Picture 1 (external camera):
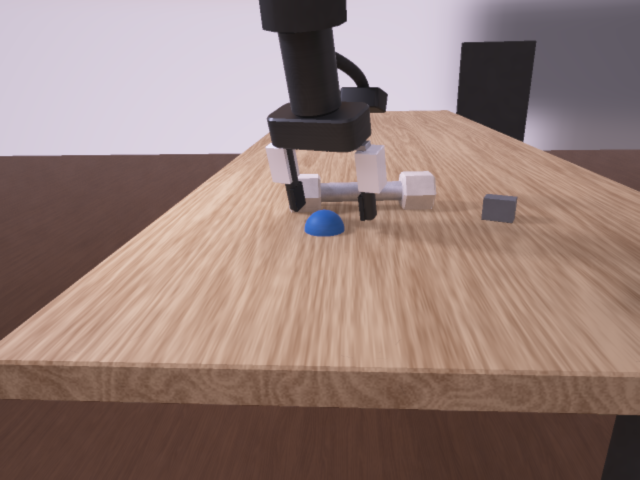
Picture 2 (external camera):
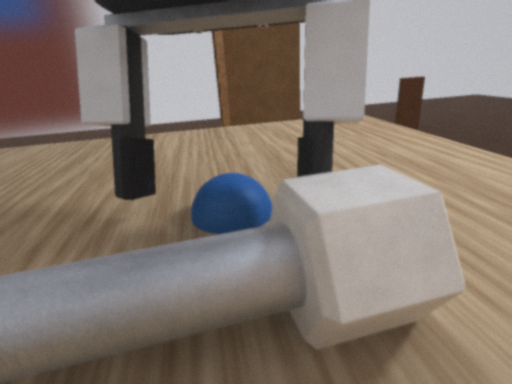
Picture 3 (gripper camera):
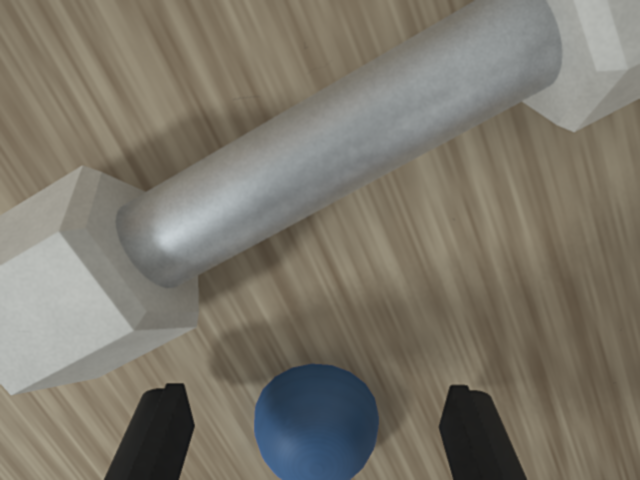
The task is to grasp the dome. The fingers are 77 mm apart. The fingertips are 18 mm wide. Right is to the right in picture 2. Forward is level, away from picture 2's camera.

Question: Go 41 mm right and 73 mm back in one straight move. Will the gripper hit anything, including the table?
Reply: Yes.
